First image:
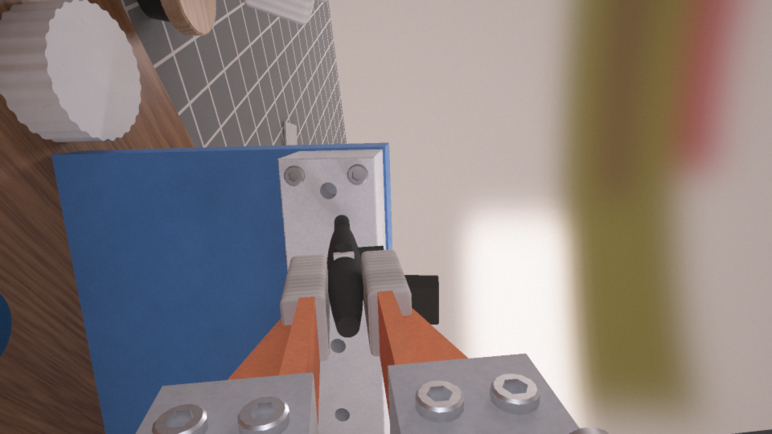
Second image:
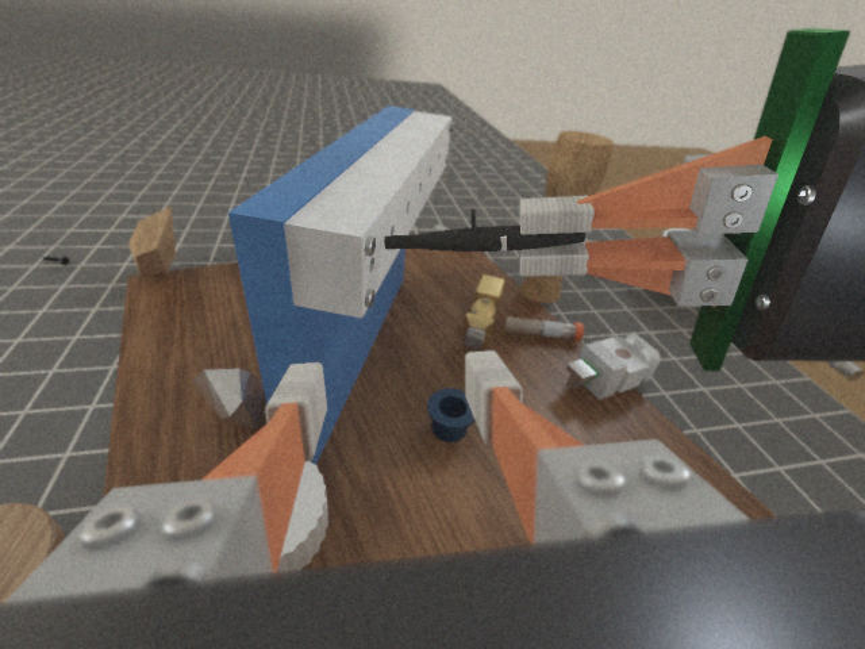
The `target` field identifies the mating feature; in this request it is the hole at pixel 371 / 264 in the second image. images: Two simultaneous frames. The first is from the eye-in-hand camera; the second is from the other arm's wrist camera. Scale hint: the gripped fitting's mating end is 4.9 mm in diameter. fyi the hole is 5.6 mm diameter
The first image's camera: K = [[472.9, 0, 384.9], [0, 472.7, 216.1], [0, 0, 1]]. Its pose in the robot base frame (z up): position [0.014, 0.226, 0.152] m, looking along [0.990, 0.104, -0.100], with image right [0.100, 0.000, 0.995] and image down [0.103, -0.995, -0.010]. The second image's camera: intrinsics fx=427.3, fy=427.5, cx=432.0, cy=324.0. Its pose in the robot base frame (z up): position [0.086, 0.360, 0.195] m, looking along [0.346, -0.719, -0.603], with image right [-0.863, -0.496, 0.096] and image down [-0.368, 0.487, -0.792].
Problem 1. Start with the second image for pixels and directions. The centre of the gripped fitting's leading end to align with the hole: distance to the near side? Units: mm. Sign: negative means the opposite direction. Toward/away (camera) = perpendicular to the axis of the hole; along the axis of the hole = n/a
7
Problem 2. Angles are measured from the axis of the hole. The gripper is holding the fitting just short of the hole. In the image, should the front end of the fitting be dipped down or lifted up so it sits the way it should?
up
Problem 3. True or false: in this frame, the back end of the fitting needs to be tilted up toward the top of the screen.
False
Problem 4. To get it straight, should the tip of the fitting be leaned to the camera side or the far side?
Lean it 3° to the camera side.
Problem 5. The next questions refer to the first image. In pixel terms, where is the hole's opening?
[328, 190]
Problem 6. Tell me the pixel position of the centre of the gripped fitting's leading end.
[341, 221]
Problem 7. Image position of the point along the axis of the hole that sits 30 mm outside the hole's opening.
[304, 210]
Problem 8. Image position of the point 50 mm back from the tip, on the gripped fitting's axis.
[345, 283]
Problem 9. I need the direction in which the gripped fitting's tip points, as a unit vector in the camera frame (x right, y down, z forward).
[-0.11, -0.27, 0.96]
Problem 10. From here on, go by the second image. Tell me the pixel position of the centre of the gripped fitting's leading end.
[385, 242]
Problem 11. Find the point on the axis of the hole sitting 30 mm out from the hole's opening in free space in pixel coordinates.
[454, 279]
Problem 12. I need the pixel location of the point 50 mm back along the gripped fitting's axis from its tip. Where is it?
[524, 237]
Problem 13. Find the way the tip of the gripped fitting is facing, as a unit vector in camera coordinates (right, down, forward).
[-0.99, 0.00, 0.17]
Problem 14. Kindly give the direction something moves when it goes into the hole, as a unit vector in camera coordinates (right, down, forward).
[-0.98, -0.19, 0.09]
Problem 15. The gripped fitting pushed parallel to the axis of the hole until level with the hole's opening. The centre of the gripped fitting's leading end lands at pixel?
[380, 241]
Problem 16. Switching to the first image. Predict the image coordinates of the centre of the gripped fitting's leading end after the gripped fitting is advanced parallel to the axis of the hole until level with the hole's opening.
[343, 220]
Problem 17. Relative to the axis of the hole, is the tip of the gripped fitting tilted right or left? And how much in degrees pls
left, 11 degrees
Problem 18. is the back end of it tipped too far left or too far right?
right
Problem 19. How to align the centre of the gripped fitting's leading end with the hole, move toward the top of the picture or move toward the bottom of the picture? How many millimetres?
up, 10 mm
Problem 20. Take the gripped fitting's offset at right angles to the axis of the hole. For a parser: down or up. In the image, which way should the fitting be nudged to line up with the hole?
up
